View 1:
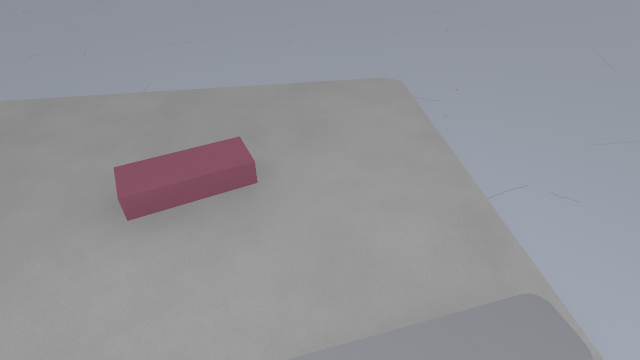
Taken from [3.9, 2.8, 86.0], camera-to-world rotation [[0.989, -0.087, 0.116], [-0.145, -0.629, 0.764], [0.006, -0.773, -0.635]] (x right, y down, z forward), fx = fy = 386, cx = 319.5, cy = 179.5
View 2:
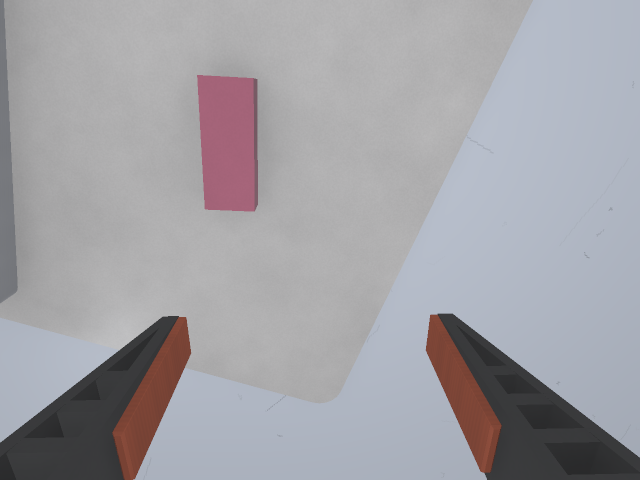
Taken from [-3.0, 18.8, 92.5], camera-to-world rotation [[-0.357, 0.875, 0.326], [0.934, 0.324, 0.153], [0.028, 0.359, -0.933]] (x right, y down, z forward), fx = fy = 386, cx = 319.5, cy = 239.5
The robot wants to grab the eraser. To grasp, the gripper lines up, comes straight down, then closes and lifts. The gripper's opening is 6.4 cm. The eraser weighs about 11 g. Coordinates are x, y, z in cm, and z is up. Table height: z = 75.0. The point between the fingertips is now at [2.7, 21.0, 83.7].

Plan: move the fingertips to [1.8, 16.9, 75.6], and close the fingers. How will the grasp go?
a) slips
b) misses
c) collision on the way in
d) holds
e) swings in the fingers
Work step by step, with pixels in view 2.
Open fingertips: [157, 183] and [303, 183]
Their height above the table: 0.6 cm
Way in: clear.
The fingers overlap it by 0.6 cm from their tips.
Width at the pads: 2.1 cm
Once gripped, the pads press on it head-on.
Weight: about 11 g
Center of mass: [230, 145], 1.6 cm horizontally from the middle of where it's gripped
The pads can hold that.
Answer: d

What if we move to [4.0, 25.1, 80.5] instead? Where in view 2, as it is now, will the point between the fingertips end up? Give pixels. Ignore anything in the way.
[399, 342]

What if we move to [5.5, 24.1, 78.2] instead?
[353, 331]

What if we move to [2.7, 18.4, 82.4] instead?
[226, 282]

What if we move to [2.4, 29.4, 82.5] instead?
[554, 377]
